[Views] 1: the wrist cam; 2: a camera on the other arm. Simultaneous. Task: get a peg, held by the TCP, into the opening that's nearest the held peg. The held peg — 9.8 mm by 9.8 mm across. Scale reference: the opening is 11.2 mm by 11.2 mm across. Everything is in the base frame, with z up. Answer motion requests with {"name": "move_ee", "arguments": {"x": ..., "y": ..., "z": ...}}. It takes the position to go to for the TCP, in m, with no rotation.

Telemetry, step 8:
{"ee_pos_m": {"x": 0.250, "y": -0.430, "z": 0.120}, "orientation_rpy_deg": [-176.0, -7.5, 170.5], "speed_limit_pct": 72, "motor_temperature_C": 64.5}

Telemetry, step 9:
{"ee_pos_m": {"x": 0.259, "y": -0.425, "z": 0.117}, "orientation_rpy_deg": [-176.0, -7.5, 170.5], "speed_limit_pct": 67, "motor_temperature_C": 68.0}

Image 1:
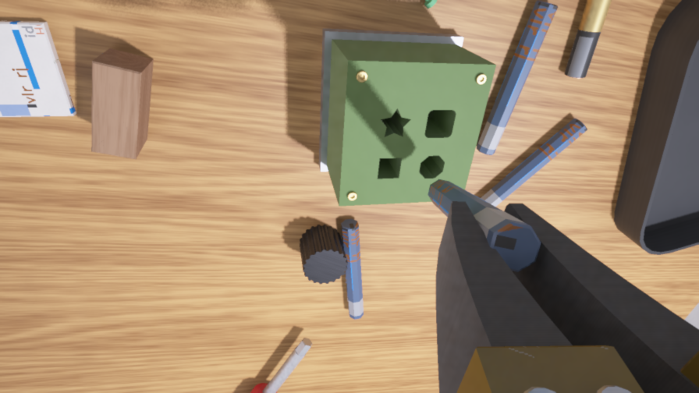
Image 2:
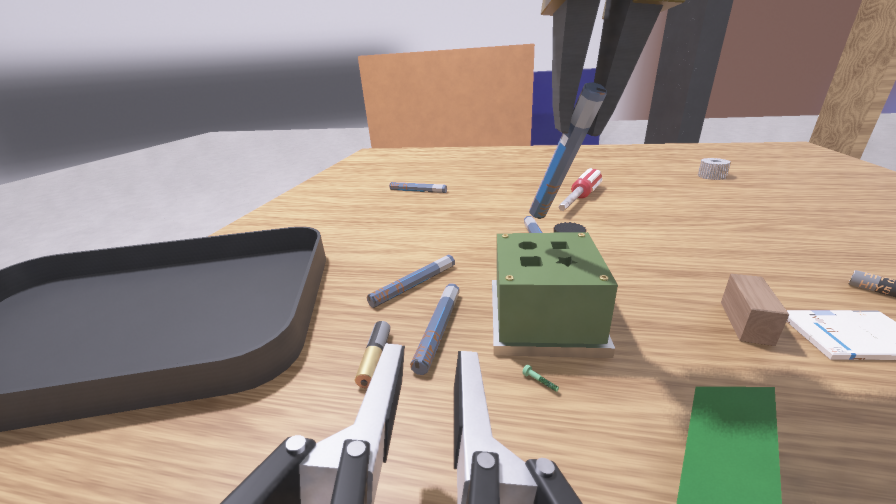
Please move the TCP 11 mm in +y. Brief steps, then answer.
Now at {"x": 0.259, "y": -0.425, "z": 0.117}
Move by {"x": 0.000, "y": 0.011, "z": 0.000}
x: 0.259 + 0.000 = 0.259
y: -0.425 + 0.011 = -0.414
z: 0.117 + 0.000 = 0.117
Answer: {"name": "move_ee", "arguments": {"x": 0.259, "y": -0.414, "z": 0.117}}
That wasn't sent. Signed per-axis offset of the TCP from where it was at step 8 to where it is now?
{"x": 0.009, "y": 0.005, "z": -0.003}
